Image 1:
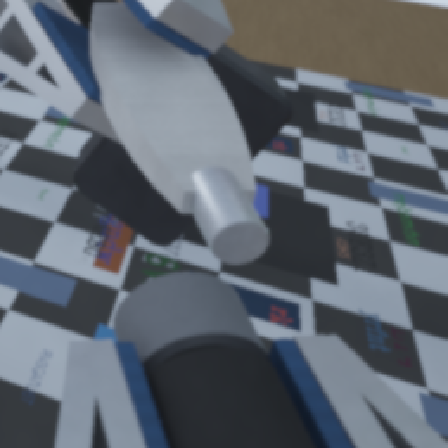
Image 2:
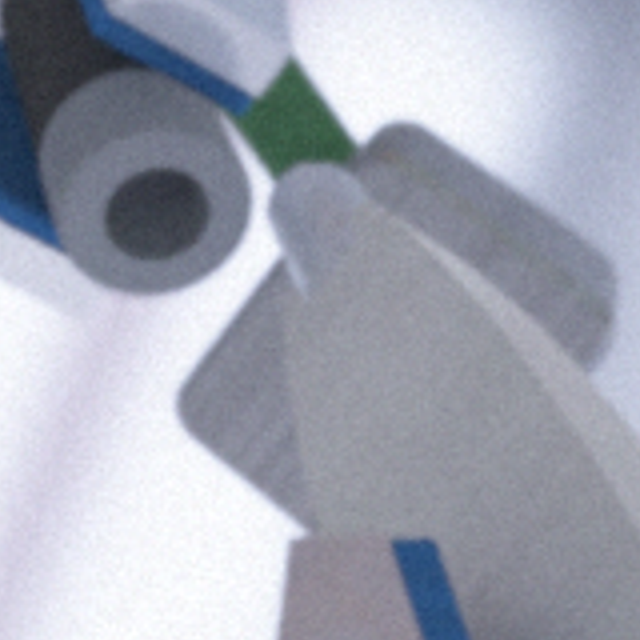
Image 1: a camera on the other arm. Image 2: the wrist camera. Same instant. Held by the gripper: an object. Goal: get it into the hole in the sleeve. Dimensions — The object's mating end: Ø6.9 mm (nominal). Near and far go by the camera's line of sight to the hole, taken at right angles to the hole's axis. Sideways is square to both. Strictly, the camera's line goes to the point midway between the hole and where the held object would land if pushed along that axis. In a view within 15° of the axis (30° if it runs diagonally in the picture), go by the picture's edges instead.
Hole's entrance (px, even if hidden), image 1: (175, 314)
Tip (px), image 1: (240, 243)
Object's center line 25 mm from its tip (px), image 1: (180, 131)
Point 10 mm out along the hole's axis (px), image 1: (151, 255)
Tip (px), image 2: (311, 204)
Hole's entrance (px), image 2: (157, 215)
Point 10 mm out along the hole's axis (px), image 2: (187, 292)
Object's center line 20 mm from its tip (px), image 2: (401, 365)
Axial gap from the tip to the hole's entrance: 5.1 mm
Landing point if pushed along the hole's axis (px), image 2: (292, 168)
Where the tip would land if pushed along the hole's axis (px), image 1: (257, 274)

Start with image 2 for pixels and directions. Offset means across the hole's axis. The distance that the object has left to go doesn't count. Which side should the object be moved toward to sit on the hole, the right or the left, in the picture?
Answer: left

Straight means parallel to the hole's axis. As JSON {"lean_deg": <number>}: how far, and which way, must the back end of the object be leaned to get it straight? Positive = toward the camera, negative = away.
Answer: {"lean_deg": -3}

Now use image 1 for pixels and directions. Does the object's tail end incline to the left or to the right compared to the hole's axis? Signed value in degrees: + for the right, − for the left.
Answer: 0
